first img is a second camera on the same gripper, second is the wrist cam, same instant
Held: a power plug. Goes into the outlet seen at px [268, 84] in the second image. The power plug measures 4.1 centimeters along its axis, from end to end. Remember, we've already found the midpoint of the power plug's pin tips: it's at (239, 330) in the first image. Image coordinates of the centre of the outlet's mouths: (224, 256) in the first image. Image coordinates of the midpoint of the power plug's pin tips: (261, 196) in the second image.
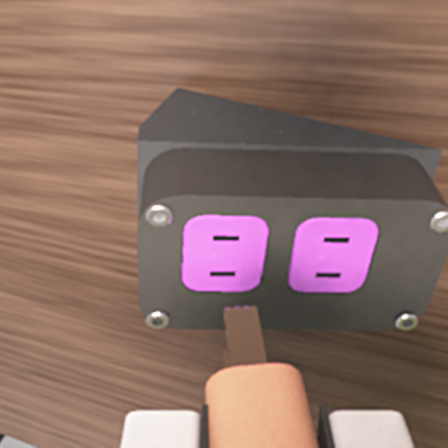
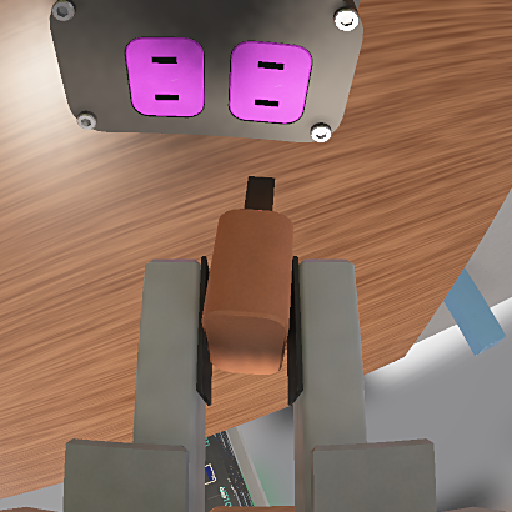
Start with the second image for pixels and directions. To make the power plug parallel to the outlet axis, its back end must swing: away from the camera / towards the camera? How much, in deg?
0°
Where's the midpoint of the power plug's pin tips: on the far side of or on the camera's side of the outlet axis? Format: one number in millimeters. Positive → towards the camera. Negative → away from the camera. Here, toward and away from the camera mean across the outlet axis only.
-12
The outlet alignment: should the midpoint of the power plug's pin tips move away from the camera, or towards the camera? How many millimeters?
Towards, 12 mm
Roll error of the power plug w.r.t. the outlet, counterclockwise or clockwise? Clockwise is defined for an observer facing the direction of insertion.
Counterclockwise
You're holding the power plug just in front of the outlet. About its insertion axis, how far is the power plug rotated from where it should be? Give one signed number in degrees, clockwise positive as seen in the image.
-4°
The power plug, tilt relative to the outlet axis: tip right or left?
Right
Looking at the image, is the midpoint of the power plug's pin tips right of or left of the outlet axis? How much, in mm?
Left, 1 mm
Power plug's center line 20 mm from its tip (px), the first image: (254, 434)
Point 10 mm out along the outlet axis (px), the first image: (226, 286)
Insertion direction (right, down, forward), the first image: [-0.04, -0.49, 0.87]
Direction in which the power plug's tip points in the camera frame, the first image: [-0.09, -0.49, 0.86]
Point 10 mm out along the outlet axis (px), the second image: (268, 105)
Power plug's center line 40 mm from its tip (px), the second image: (245, 346)
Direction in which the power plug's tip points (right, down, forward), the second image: [0.09, -0.85, 0.52]
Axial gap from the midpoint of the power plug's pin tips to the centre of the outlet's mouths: 32 mm
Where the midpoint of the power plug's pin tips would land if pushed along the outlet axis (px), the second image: (264, 119)
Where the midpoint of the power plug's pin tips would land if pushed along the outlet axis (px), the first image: (229, 220)
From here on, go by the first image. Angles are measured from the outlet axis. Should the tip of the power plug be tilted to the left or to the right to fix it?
The tip should be tilted to the right.
